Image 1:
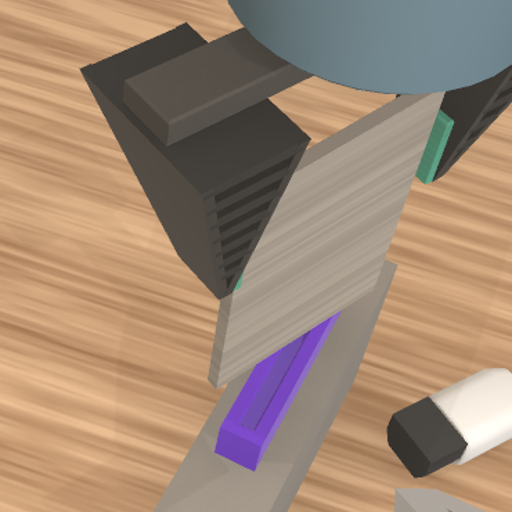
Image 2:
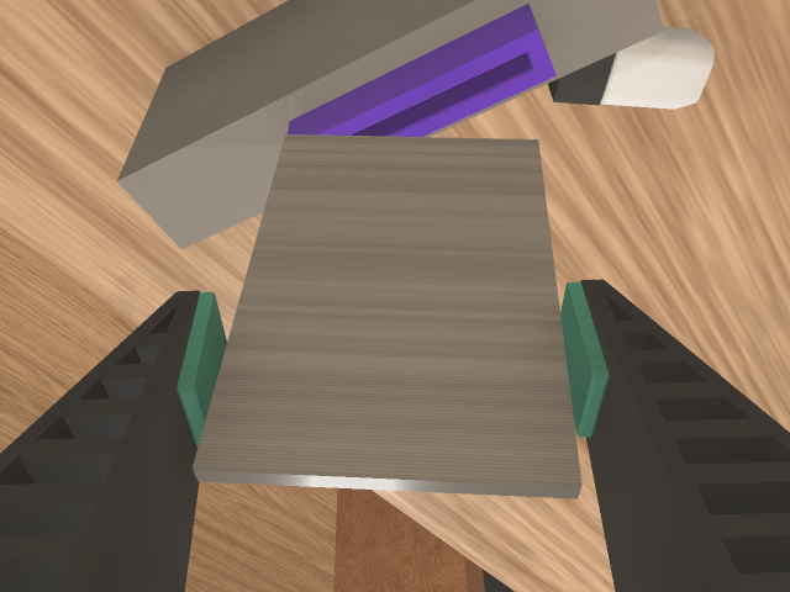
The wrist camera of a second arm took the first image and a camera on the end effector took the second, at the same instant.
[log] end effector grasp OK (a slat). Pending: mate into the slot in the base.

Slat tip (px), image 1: (292, 333)
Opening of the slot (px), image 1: (288, 351)
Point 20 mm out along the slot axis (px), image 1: (301, 306)
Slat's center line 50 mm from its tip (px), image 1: (323, 221)
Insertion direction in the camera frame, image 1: [-0.06, 0.60, 0.80]
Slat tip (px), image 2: (410, 143)
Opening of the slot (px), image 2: (416, 114)
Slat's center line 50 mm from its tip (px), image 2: (397, 321)
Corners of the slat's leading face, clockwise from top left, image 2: (285, 133), (538, 138), (536, 153), (287, 147)
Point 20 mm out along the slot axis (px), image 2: (420, 165)
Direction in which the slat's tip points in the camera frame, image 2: [0.06, -0.73, 0.68]
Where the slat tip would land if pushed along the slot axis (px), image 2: (409, 117)
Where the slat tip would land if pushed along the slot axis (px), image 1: (286, 356)
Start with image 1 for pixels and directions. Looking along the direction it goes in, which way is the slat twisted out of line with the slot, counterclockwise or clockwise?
It's twisted 26° clockwise out of line.
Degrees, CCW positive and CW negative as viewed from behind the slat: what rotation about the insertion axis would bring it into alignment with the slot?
26°
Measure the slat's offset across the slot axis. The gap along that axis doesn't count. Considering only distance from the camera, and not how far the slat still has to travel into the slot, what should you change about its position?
Move it farther from the camera
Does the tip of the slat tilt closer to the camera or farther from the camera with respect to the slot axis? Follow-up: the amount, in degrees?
Farther, 6 degrees
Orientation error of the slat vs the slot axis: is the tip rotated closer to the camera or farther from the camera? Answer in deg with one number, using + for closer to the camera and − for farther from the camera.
-6
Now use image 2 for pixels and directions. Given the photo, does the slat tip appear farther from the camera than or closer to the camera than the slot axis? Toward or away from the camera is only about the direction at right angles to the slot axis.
Farther
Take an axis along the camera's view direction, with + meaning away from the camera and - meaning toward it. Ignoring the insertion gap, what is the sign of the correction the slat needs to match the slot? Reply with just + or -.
-
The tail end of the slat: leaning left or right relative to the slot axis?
Left
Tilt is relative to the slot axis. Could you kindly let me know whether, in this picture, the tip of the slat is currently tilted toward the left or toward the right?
The tip is tilted toward the right.
